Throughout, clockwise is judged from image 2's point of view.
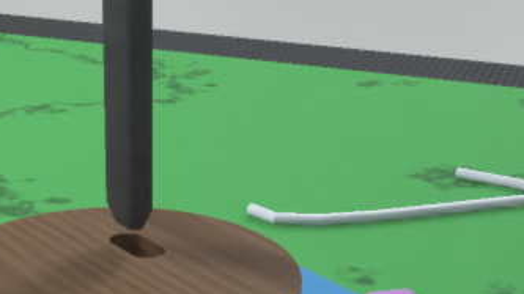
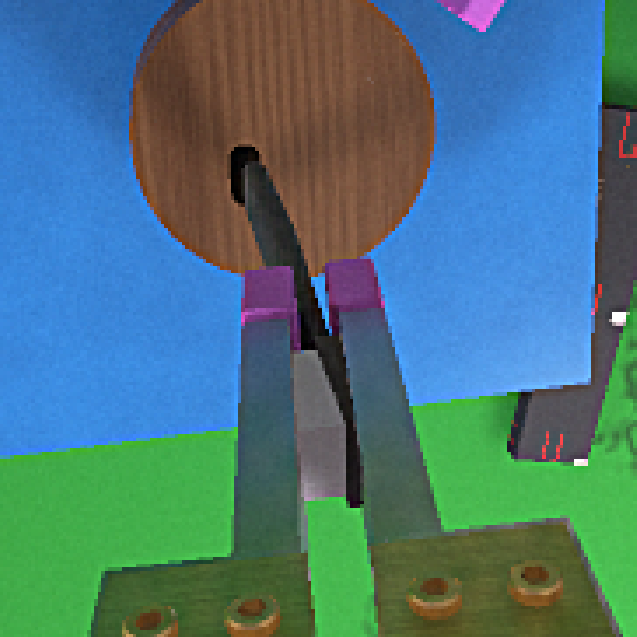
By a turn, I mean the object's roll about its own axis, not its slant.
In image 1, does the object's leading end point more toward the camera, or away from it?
away
